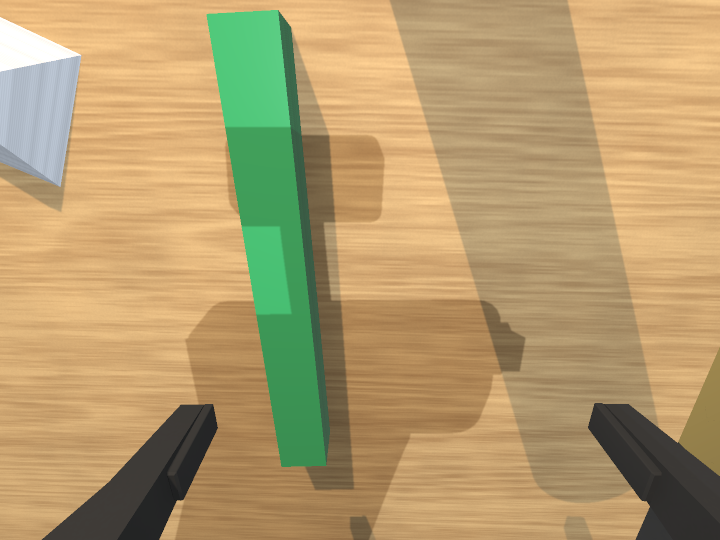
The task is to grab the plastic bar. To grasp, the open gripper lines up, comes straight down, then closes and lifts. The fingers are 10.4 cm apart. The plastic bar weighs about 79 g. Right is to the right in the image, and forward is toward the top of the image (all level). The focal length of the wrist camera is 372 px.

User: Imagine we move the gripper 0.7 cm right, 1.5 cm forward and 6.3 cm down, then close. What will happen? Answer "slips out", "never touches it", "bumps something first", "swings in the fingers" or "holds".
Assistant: bumps something first
